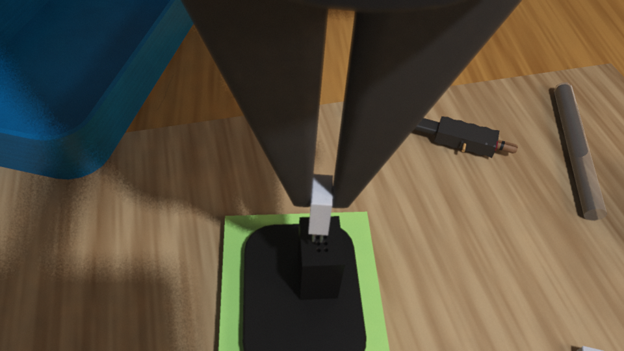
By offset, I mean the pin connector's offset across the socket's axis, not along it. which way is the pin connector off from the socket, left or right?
left
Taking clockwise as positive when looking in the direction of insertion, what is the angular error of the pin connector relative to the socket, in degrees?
7°
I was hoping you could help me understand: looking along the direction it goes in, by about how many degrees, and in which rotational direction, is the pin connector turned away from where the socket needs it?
7° clockwise
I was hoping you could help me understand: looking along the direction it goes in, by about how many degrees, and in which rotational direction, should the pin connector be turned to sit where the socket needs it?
7° counterclockwise
